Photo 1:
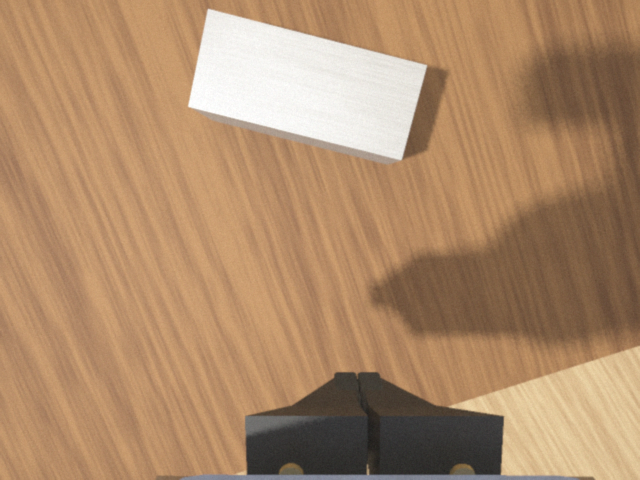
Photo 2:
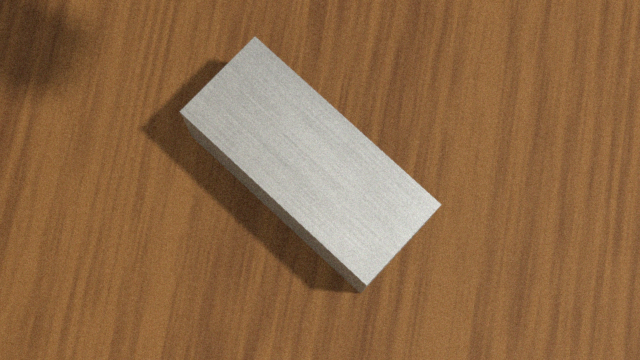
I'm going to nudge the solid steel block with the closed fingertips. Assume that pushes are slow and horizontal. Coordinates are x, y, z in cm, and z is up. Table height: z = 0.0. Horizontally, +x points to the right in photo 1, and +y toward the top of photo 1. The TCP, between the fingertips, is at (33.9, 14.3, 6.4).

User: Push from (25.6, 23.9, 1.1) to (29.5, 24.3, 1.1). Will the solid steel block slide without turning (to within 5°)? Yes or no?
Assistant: Yes
